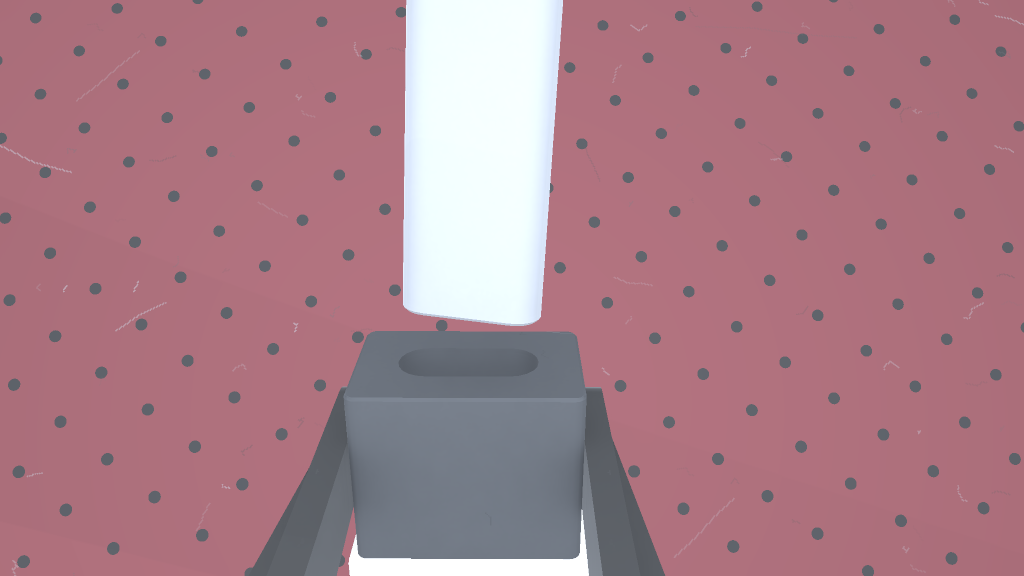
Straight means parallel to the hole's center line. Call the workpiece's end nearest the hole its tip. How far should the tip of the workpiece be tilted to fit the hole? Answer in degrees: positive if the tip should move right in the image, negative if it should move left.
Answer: +3°
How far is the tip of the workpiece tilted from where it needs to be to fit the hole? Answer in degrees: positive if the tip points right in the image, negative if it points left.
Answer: -3°
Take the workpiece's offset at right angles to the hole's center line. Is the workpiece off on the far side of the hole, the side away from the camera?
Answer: No
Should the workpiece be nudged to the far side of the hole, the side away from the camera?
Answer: Yes
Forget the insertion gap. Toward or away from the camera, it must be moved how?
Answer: Away from the camera
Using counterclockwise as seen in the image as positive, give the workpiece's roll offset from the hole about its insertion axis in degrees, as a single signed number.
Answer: -11
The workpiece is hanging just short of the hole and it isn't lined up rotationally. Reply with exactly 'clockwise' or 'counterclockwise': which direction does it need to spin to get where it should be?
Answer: counterclockwise
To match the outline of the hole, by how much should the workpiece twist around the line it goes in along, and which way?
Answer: Anticlockwise, 11°.
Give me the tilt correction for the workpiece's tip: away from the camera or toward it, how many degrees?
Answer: Away from the camera, 4°
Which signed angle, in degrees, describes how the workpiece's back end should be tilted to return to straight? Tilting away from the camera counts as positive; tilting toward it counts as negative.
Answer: -4°
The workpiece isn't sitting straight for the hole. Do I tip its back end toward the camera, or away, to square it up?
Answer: Toward
